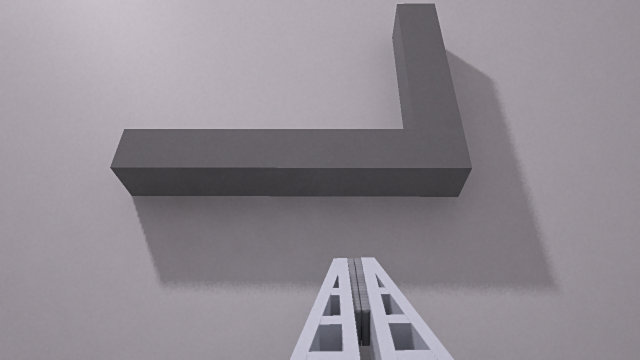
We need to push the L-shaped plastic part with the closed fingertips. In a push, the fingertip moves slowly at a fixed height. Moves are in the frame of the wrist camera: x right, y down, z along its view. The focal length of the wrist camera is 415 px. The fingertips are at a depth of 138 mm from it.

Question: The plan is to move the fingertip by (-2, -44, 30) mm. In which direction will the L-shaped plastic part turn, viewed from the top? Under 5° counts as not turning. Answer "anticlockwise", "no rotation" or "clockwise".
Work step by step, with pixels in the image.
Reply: The push goes from (354, 273) to (344, 147).
In the image, it goes mostly up.
The center of mass is at (346, 126).
The push's line passes through the center of mass.
Pushing up, through the center of mass, slides it with almost no turn.
Answer: no rotation
